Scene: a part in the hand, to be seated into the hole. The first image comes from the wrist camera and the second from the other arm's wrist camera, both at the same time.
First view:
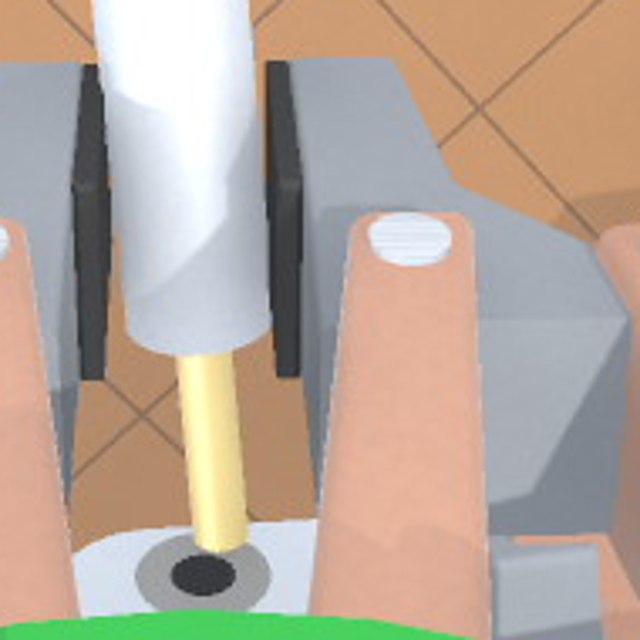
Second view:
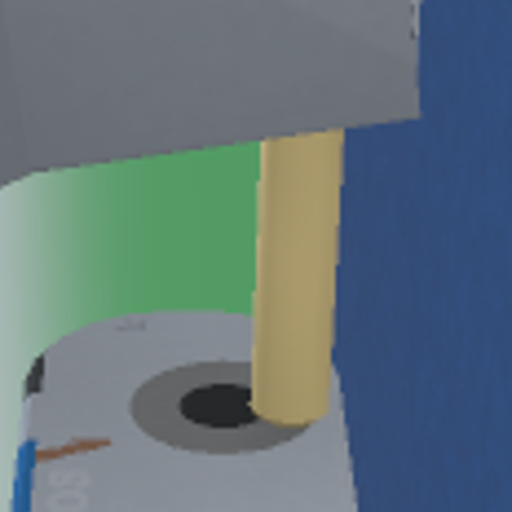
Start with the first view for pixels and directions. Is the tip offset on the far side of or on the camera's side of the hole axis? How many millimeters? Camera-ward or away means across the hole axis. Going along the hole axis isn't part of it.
far side, 3 mm
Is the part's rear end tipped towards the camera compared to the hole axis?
no
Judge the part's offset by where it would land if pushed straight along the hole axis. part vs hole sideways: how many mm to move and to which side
1 mm, left
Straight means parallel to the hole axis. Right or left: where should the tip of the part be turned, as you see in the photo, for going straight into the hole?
left
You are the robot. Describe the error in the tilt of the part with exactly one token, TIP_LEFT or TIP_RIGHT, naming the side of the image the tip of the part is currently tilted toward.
TIP_RIGHT
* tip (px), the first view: x=221, y=542
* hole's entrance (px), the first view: x=203, y=575
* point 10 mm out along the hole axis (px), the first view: x=200, y=452
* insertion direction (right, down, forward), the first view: [0.02, 0.96, 0.28]
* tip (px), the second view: x=289, y=416
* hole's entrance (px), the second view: x=224, y=406
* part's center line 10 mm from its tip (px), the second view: x=297, y=234
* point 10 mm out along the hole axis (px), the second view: x=223, y=231
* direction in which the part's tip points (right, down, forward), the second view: [-0.02, 0.92, 0.38]
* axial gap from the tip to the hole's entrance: 0 mm
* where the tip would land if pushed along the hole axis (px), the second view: x=289, y=421
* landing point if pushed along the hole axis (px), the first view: x=221, y=545
